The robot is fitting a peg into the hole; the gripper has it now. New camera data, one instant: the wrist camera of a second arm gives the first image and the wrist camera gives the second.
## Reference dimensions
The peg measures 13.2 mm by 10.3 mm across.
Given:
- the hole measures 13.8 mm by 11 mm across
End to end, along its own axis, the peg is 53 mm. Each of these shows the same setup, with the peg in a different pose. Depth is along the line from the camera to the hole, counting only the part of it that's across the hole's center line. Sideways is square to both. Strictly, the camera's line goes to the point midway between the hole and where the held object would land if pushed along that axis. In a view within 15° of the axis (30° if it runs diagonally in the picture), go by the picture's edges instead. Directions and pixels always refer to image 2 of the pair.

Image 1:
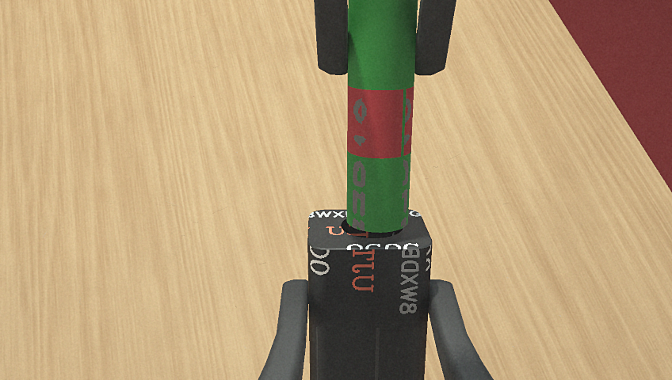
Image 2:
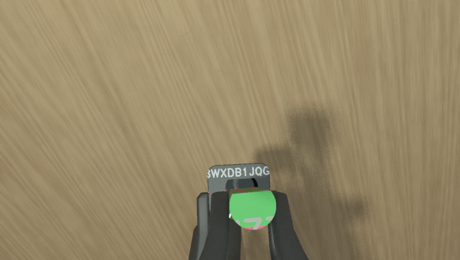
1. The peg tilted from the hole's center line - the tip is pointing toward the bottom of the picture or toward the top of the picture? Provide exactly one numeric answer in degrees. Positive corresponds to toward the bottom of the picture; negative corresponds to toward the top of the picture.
0.0
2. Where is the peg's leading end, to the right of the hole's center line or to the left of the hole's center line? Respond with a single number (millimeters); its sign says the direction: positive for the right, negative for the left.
1
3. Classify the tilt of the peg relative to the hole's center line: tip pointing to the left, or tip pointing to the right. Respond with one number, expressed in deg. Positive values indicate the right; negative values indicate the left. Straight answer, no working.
0.0
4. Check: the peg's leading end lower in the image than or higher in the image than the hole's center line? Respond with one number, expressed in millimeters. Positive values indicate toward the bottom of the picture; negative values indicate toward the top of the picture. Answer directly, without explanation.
3
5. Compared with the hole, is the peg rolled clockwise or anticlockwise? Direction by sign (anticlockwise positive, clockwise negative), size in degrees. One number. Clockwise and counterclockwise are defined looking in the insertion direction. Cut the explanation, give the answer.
2.1
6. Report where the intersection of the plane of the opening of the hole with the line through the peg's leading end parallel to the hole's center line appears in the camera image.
[244, 197]

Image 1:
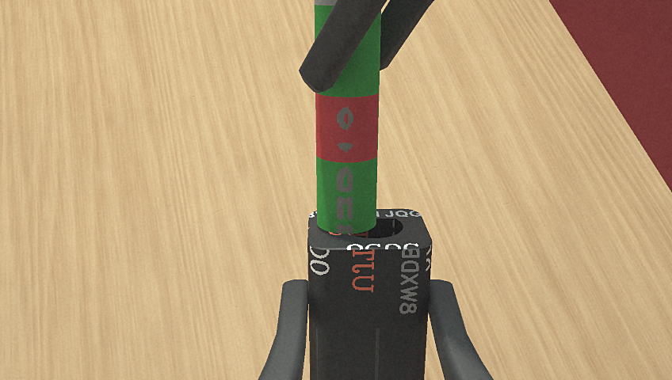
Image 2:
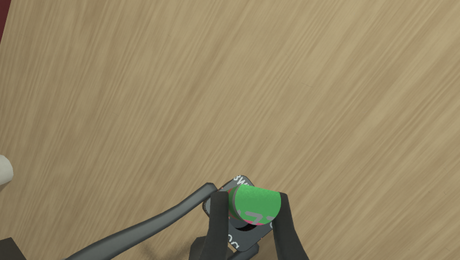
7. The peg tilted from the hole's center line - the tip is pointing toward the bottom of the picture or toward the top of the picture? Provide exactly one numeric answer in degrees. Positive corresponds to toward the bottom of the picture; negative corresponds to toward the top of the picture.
0.0
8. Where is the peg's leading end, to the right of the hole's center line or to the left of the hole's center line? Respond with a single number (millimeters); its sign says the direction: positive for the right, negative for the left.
-3
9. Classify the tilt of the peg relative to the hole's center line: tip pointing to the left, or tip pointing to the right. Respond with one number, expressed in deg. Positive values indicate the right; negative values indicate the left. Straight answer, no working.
0.0
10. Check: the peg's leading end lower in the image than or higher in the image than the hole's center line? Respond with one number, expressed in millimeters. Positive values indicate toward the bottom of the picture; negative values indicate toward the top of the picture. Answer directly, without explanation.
-5
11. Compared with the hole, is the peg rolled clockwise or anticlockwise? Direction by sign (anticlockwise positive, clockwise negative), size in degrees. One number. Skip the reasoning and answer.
39.1
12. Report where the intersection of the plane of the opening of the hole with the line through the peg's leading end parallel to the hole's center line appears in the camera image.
[236, 202]

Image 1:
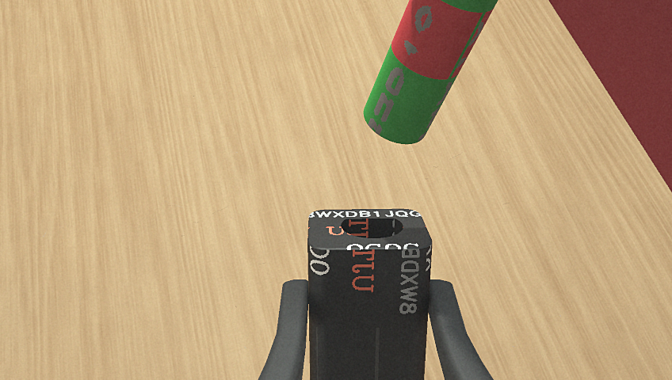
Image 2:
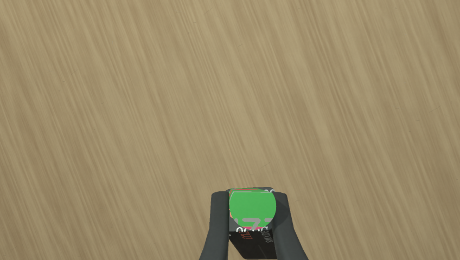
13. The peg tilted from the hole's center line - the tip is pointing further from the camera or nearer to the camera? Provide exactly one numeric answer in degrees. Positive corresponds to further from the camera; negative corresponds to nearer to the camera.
31.9
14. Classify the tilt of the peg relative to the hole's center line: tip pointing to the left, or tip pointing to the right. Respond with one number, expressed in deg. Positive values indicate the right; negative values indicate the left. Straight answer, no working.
-1.1
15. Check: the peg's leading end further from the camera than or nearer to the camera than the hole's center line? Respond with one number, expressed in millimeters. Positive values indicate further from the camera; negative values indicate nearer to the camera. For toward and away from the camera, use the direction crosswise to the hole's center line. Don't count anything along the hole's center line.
-8
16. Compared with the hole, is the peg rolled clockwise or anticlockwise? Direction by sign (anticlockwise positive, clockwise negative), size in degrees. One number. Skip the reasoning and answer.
0.0
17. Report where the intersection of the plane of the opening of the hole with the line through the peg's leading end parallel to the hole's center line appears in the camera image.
[256, 220]

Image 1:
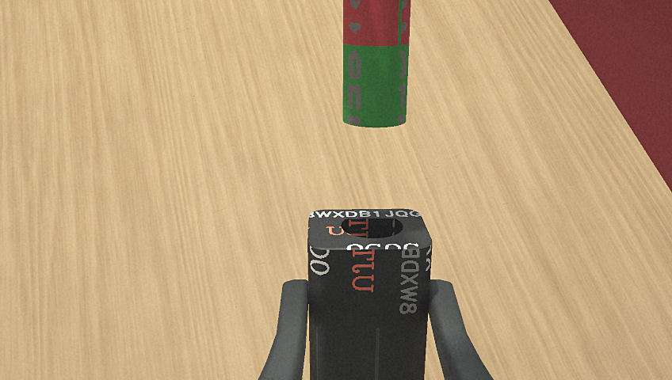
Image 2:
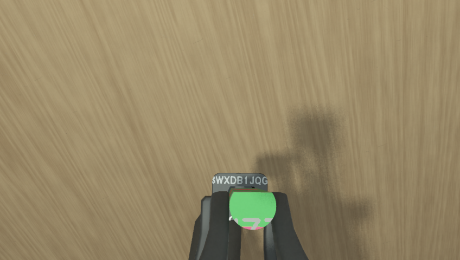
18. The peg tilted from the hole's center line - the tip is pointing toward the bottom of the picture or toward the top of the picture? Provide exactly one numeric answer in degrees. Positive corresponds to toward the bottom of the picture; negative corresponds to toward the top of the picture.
0.0
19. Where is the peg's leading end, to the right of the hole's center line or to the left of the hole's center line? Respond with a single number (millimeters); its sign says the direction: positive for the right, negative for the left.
0
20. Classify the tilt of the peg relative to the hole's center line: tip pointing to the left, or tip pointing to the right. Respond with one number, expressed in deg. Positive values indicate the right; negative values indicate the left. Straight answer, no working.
0.0
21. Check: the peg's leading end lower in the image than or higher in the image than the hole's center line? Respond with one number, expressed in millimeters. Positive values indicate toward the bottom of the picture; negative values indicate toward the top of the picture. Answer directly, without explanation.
0
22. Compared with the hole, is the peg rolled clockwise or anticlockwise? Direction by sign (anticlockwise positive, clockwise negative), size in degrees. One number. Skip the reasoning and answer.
0.0
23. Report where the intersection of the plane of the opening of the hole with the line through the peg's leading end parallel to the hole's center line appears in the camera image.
[242, 195]
